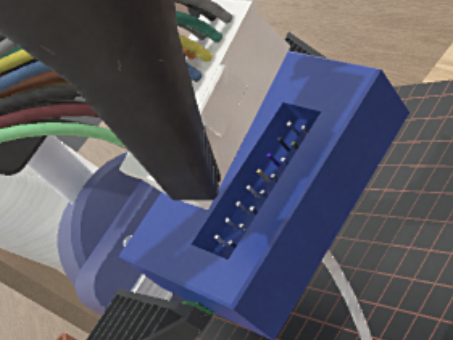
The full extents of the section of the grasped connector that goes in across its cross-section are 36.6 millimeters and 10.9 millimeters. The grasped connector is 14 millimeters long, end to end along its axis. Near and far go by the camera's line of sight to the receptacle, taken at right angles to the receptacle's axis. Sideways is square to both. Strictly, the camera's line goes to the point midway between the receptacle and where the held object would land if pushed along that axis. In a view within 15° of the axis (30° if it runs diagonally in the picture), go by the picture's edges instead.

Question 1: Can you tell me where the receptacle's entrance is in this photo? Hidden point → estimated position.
(256, 177)

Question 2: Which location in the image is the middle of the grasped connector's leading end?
(231, 122)

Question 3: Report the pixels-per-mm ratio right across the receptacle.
4.8

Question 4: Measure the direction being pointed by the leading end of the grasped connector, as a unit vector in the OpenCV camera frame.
[0.46, 0.37, 0.80]

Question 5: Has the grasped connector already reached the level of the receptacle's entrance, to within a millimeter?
No

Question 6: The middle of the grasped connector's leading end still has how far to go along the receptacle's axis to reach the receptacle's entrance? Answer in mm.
13.6 mm

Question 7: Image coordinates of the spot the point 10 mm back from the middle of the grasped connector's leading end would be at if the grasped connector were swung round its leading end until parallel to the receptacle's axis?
(203, 91)

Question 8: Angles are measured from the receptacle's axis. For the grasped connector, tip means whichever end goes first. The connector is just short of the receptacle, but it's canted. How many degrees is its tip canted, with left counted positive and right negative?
-6°

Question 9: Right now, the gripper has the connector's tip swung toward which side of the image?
Right

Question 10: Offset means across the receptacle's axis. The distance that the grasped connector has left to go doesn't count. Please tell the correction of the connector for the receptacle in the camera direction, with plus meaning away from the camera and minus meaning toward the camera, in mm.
-1.7 mm

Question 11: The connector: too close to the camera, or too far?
Too far

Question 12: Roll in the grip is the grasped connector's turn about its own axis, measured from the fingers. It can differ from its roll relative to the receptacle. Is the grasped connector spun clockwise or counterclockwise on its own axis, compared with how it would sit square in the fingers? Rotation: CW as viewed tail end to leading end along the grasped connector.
Clockwise

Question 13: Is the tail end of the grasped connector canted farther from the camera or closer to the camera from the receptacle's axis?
Closer

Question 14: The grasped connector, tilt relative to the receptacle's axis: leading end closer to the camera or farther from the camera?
Farther

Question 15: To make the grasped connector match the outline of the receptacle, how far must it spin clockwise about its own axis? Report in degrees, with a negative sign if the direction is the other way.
+2

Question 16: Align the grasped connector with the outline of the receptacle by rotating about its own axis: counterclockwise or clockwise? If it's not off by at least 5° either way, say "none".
none
